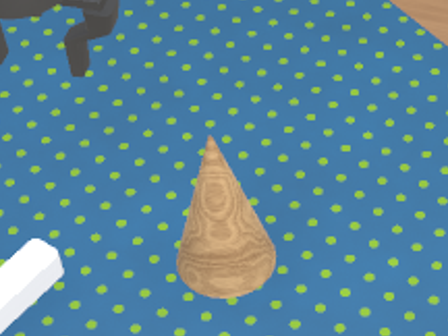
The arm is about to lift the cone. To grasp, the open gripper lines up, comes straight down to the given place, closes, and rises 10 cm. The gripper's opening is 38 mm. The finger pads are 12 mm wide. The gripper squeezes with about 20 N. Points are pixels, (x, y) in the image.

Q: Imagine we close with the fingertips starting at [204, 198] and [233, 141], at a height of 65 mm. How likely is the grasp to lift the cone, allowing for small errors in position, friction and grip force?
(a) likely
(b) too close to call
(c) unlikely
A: a
